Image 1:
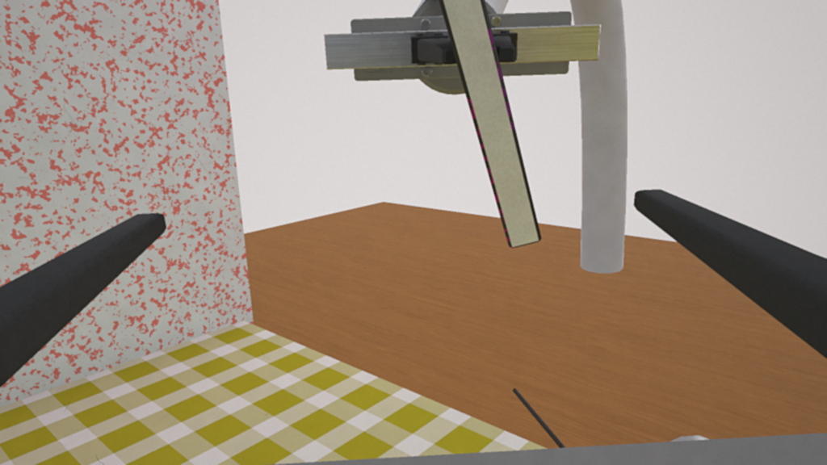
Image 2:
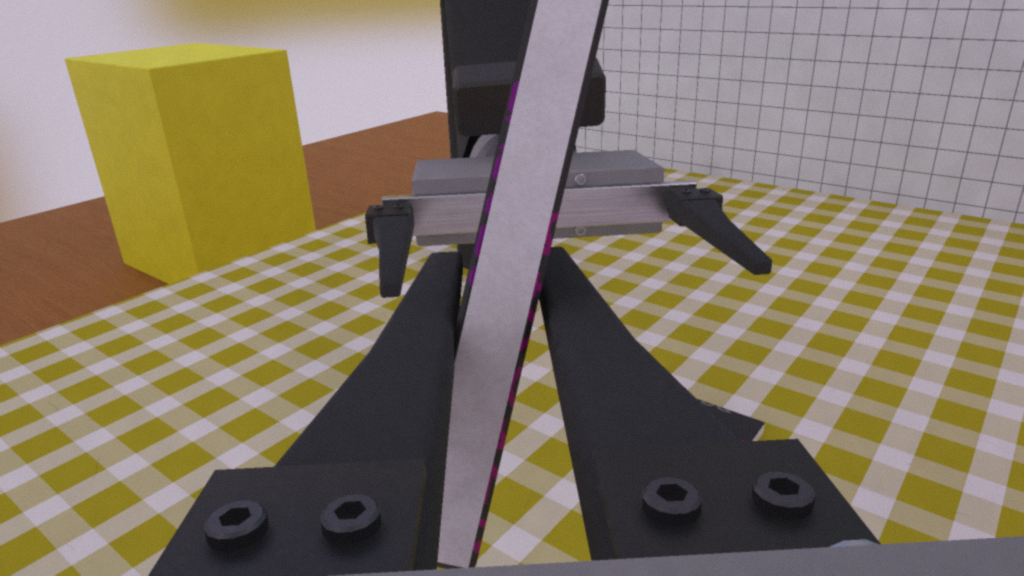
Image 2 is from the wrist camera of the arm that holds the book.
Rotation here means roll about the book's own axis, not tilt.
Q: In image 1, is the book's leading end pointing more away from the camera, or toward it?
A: Toward
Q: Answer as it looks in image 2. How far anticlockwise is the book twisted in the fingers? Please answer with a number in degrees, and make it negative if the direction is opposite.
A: -16
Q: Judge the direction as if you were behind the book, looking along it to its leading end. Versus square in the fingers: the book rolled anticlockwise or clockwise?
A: Clockwise
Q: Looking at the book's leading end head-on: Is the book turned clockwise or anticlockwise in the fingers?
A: Anticlockwise
